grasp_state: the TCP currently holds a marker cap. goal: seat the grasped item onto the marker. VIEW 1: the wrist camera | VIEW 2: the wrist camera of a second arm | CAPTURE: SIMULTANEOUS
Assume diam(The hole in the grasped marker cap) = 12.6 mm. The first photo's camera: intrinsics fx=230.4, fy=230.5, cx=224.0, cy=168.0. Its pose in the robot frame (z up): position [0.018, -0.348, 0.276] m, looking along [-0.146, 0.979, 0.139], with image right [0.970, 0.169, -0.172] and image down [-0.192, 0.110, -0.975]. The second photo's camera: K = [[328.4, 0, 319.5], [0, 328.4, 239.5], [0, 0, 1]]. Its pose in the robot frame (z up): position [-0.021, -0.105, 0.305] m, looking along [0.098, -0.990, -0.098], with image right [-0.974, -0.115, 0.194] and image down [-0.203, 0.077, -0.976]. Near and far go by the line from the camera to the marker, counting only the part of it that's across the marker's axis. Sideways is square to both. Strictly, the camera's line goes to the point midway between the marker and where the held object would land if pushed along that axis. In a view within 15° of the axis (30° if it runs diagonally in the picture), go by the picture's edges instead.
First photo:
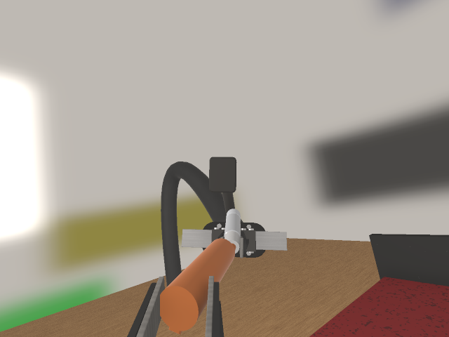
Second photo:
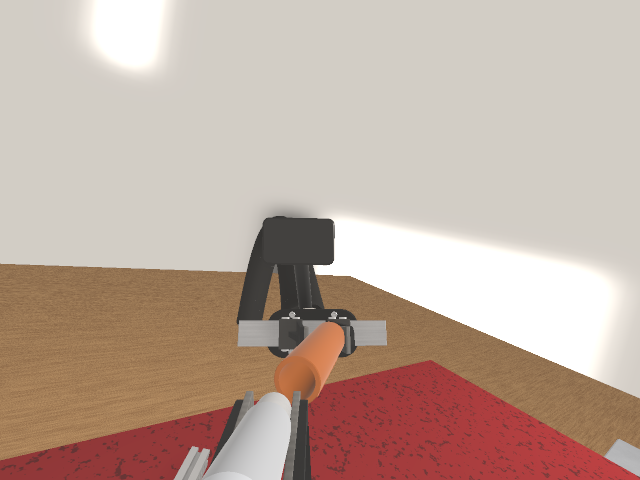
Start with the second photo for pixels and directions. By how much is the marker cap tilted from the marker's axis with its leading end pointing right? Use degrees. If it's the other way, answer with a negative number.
-9
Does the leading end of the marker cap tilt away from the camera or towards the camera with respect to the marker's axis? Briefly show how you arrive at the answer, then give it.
Leading end at (296, 381)
50 mm back along its center line: (326, 341)
If it were straight, that would be at (304, 357)
The difference has a component of 22.9 px towards the camera
At about 2.17 px/mm, that's 22.9 / 2.17 = 10.6 mm
Its tail end leans asin(10.6 / 50) = 12° that way, so its leading end points away from the camera
Answer: Away
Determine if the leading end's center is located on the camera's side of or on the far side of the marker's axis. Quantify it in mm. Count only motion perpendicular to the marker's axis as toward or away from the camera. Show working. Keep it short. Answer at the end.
The second photo: leading end at (296, 381), marker at (277, 402)
The first photo: leading end at (222, 251), marker at (231, 254)
Let g be the gap along the axis, d the offset away from the second photo's camera, and s the offset to the right in the second photo
s ≈ 3.4 mm
In the second photo it looks 8.1 mm out along the axis: 0.29 g - 0.96 d + 0.05 s = 8.1
In the first photo it looks -1.0 mm out along the axis: 0.49 g + 0.8 d + 0.34 s = -1.0
Solving: g = 6.1 mm, d = -6.4 mm
Answer: Camera's side, 6.4 mm
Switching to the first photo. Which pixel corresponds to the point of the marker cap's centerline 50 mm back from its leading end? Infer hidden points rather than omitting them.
(186, 297)
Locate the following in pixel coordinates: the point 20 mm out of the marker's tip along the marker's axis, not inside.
(230, 273)
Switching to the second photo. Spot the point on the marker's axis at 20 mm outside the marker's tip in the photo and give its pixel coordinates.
(284, 386)
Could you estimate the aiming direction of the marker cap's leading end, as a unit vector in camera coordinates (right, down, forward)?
[-0.21, -0.04, -0.98]
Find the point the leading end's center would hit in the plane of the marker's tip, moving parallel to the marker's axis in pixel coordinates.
(295, 385)
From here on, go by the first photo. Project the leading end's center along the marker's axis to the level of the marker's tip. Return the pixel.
(222, 246)
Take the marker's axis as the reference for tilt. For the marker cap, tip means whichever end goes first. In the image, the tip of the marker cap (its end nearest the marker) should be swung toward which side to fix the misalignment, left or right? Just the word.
left
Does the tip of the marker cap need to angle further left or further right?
Further left
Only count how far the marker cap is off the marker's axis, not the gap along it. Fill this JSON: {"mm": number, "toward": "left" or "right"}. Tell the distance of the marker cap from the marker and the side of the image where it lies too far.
{"mm": 5.8, "toward": "left"}
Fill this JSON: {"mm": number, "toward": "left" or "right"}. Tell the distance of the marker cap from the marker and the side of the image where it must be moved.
{"mm": 5.8, "toward": "right"}
